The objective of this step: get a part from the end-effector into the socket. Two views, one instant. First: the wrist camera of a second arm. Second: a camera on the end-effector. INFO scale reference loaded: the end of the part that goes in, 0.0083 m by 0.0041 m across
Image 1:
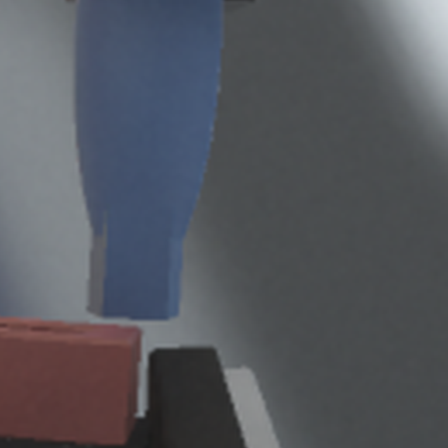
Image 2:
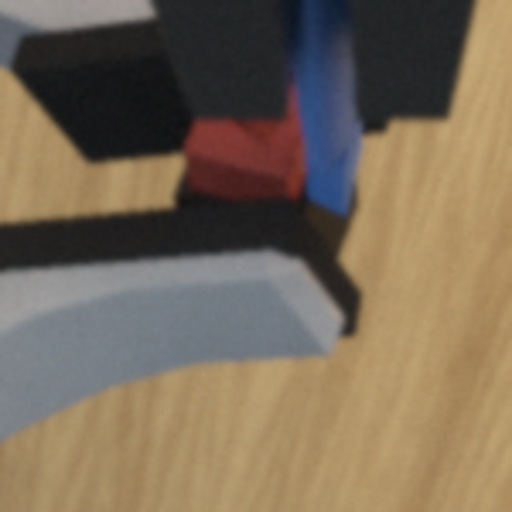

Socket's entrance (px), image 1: (38, 326)
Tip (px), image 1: (133, 317)
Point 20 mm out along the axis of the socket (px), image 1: (53, 84)
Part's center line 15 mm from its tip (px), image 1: (142, 151)
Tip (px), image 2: (334, 178)
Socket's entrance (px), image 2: (260, 99)
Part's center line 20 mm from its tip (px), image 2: (328, 73)
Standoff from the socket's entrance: 0.0002 m
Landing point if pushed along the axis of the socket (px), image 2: (334, 179)
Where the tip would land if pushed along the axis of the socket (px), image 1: (133, 319)

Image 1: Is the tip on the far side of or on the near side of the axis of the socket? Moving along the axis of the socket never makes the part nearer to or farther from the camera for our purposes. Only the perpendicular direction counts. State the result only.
Far side

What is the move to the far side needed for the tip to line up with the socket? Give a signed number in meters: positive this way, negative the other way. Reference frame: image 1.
-0.0096
